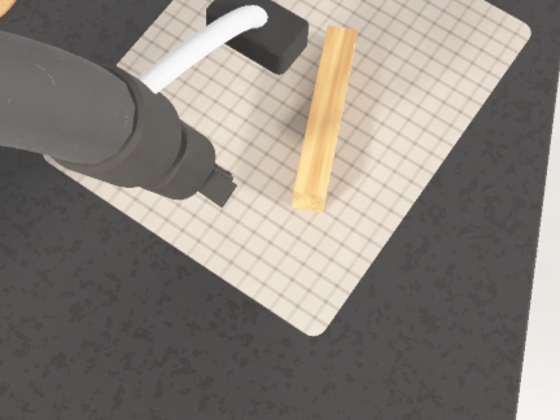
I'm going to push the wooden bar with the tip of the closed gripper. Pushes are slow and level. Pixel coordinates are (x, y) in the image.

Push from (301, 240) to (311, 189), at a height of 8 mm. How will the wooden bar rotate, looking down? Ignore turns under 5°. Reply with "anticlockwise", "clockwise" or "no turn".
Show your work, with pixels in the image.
In the image, it goes mostly up.
The center of mass is at (325, 117). Projected to the push's height, it's at (324, 121).
The push's line passes through the center of mass.
Pushing up, through the center of mass, slides it with almost no turn.
Answer: no turn
